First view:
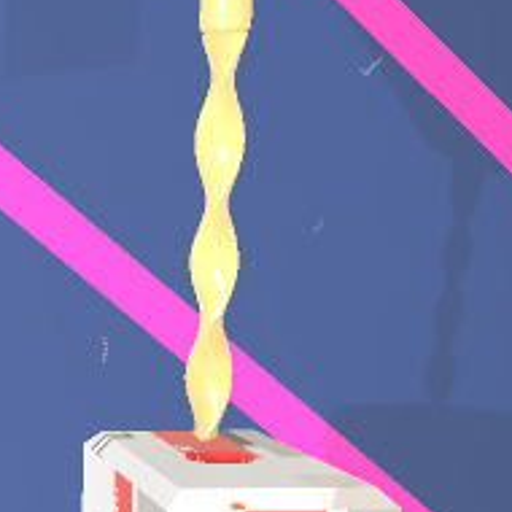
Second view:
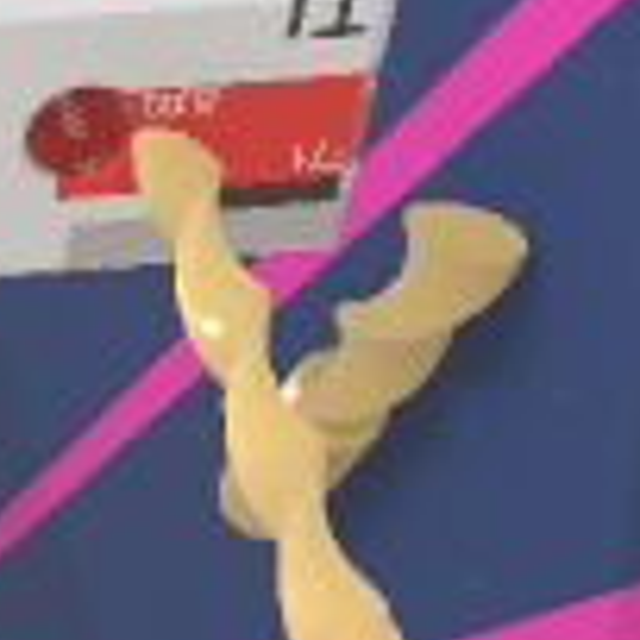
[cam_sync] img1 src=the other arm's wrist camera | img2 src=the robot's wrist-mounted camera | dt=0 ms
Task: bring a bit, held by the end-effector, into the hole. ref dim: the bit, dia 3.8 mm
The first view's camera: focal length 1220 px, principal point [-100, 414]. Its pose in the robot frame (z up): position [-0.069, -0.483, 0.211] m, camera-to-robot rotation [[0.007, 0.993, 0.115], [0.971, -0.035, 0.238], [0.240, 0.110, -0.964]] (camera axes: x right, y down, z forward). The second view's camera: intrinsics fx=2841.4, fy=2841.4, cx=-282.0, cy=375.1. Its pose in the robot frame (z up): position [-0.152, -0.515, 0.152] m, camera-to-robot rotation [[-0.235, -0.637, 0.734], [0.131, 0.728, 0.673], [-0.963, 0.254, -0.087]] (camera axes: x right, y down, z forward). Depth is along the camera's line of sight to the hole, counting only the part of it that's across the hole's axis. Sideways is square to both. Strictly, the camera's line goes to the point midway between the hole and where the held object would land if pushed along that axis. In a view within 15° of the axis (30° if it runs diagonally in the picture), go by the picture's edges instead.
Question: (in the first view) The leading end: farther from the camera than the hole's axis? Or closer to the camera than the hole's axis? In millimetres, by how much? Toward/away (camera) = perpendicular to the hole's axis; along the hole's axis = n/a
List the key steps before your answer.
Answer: The first view: leading end at [205, 434], hole at [218, 457]
The second view: leading end at [169, 147], hole at [81, 136]
Let g be the gap along the axis, d the offset away from the first view's camera, and s the offset to the right in the first view
s ≈ -1.1 mm
In the first view it looks 1.9 mm out along the axis: 0.98 g + 0.18 d = 1.9
In the second view it looks 3.3 mm across the axis (right is positive): 0.69 d - 0.73 s = 3.3
Solving: g = 1.3 mm, d = 3.6 mm
=> 3.6 mm farther
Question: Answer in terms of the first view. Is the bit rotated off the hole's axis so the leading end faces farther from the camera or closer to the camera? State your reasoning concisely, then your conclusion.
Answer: If it were straight, the bit would be seen about 81° from end-on
It's seen about 73° from end-on
Its rear end leans 81 - 73 = 8° closer to the camera, so its leading end points farther from the camera
=> Farther
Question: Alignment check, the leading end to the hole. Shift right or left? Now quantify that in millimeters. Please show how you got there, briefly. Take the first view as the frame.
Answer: Leading end at [205, 434], hole at [218, 457]
Gap along the axis ≈ 1.2 mm
Pushed straight in, it lands at [205, 448]
Its miss has a component of 13.8 px left
Scale that way ≈ 12.55 px/mm
Offset = 13.8 / 12.55 = 1.1 mm
=> 1.1 mm right
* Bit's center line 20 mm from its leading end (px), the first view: [217, 192]
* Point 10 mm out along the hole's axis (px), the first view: [223, 333]
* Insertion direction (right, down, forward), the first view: [0.00, 0.99, 0.15]
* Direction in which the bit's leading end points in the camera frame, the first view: [0.02, 0.96, 0.27]
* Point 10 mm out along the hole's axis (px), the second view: [150, 273]
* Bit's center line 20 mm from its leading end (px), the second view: [271, 432]
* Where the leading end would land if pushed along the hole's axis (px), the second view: [161, 131]
